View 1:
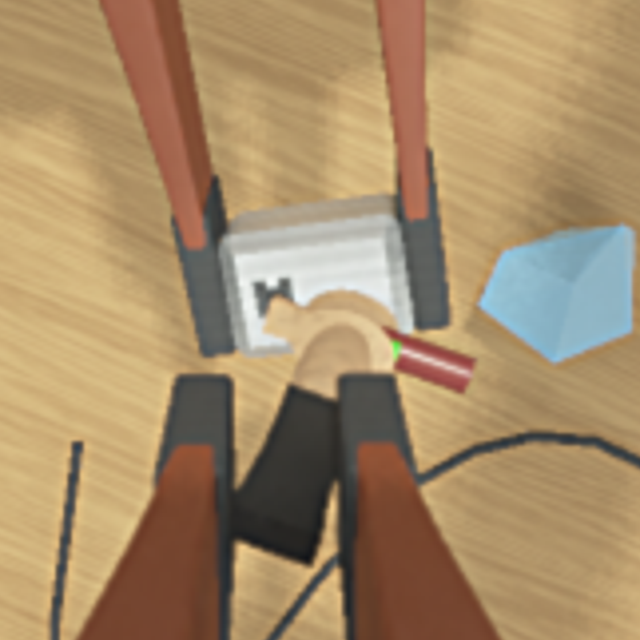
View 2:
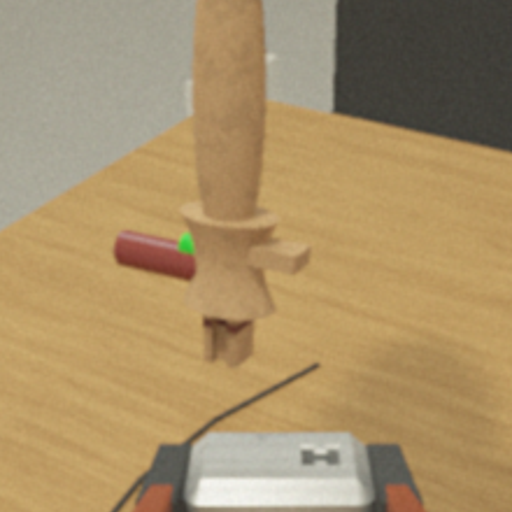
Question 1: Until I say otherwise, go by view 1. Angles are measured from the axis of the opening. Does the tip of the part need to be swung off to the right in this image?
No.

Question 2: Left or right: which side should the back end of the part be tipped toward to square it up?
Right

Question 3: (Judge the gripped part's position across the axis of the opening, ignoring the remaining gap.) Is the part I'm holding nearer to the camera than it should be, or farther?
It's nearer than it should be.

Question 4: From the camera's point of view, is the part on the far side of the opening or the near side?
The near side

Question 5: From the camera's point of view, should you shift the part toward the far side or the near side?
The far side

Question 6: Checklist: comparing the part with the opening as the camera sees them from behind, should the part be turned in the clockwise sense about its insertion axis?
No

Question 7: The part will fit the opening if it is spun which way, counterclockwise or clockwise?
counterclockwise

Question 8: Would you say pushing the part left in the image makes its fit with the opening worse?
No

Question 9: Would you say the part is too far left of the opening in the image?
No

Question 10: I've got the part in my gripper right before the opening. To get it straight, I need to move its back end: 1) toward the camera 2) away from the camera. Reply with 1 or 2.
2

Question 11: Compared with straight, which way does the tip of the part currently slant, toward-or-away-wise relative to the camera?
Away from the camera
